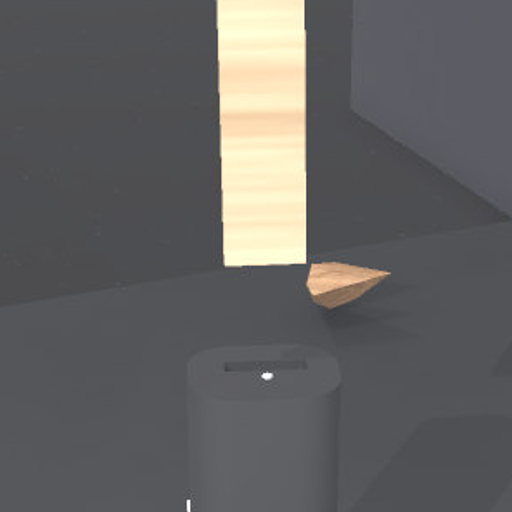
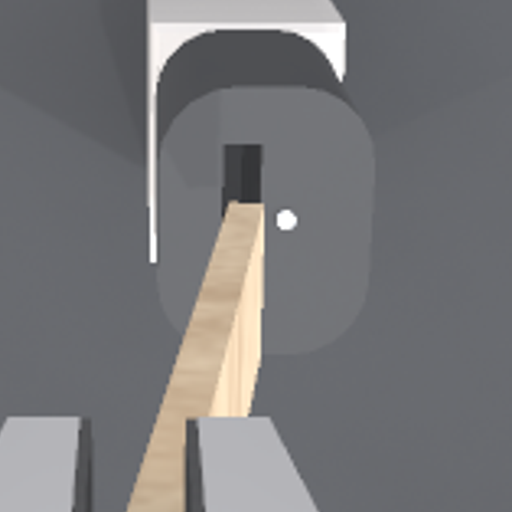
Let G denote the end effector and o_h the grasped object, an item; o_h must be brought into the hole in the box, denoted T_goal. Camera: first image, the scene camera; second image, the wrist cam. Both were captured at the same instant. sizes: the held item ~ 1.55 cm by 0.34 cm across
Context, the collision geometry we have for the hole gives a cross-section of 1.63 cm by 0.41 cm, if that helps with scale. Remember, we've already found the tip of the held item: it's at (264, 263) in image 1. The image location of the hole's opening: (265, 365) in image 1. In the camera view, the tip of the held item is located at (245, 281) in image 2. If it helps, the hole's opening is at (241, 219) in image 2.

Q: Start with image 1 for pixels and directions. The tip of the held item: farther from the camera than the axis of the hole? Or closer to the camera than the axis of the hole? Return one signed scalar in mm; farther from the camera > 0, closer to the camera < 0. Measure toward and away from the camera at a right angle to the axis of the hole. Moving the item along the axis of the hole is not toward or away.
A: 0.8

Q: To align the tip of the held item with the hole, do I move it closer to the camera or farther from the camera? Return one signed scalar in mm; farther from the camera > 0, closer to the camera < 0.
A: -0.8

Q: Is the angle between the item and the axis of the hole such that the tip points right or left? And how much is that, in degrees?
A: right, 1°

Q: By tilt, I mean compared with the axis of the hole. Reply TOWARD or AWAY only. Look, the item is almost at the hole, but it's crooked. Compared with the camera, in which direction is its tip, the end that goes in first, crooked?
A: TOWARD

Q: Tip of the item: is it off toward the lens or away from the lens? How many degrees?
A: Toward the lens, 8°
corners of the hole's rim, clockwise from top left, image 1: (223, 362), (305, 359), (307, 368), (224, 371)
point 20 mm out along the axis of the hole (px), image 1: (265, 271)
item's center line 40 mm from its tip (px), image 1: (261, 47)
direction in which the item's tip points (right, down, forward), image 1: [0.01, 0.92, 0.40]
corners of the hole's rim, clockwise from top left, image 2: (223, 144), (262, 144), (258, 291), (220, 291)
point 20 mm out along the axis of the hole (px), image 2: (252, 276)
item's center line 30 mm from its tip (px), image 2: (215, 396)
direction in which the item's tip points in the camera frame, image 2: [0.14, -0.39, 0.91]
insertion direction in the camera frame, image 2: [0.00, -0.39, 0.92]
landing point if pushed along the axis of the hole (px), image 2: (233, 219)
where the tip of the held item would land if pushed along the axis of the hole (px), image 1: (264, 363)

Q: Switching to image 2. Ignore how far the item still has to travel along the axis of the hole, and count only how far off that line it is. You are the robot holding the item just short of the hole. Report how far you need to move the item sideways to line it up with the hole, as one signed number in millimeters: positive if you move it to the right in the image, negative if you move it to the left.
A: +0.8 mm

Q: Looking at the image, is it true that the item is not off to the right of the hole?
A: Yes
